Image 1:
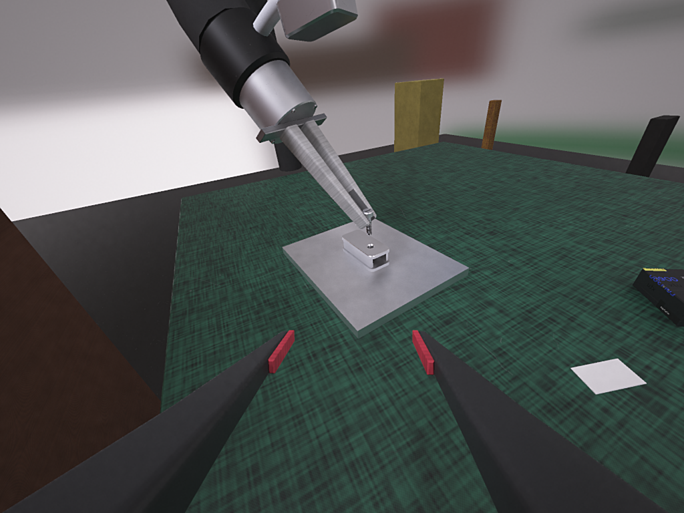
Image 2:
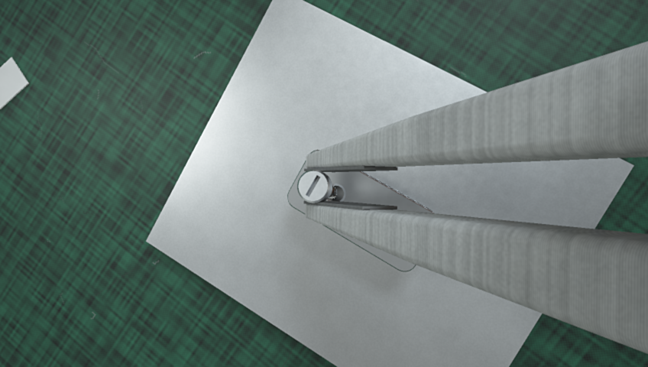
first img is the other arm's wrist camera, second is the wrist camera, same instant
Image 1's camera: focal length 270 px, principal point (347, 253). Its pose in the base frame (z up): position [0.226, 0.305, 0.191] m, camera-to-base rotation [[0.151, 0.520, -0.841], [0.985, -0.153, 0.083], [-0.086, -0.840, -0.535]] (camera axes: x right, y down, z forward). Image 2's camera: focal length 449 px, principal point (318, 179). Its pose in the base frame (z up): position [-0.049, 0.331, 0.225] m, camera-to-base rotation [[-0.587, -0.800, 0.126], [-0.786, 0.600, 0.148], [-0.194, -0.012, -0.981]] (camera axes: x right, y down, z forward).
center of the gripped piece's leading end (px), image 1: (369, 234)
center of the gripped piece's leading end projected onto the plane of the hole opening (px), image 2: (336, 191)
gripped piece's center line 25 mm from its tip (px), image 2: (315, 187)
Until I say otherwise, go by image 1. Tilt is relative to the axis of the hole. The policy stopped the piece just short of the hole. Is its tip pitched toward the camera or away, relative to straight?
Its tip is pitched away from the camera.
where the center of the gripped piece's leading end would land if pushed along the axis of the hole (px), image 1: (369, 246)
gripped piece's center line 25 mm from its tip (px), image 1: (368, 214)
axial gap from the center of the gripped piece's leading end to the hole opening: 16 mm
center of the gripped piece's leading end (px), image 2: (330, 192)
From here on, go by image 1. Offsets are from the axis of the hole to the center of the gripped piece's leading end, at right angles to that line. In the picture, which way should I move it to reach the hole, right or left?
right
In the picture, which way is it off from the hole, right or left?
left
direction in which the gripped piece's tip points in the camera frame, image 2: [0.22, 0.10, 0.97]
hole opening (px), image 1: (370, 246)
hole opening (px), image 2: (335, 193)
